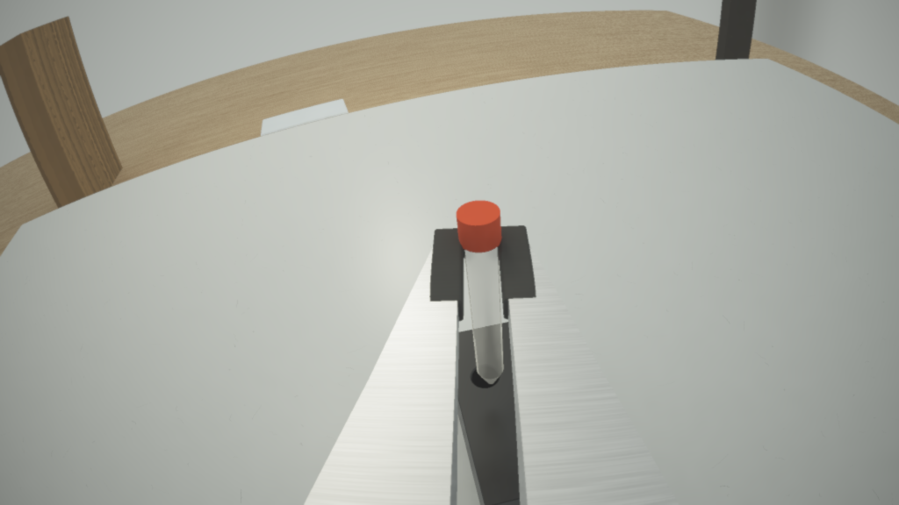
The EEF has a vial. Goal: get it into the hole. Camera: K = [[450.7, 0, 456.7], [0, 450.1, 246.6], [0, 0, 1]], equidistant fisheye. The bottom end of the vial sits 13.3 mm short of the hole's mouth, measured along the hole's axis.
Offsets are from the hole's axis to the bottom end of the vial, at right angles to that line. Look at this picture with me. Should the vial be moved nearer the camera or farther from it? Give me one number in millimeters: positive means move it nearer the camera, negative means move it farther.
-12 mm

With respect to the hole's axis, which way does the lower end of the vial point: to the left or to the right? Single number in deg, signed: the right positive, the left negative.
1

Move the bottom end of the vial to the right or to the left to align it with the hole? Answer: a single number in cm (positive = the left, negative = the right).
0.3

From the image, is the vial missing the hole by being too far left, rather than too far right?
No

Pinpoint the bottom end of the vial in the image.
(491, 381)

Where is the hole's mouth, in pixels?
(485, 376)

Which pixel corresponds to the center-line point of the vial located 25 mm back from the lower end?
(488, 344)

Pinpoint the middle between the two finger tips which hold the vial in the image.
(480, 236)

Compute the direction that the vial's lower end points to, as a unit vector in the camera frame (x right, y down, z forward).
[0.10, 0.78, 0.62]

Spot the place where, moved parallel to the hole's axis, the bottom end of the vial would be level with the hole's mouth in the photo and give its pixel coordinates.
(491, 398)
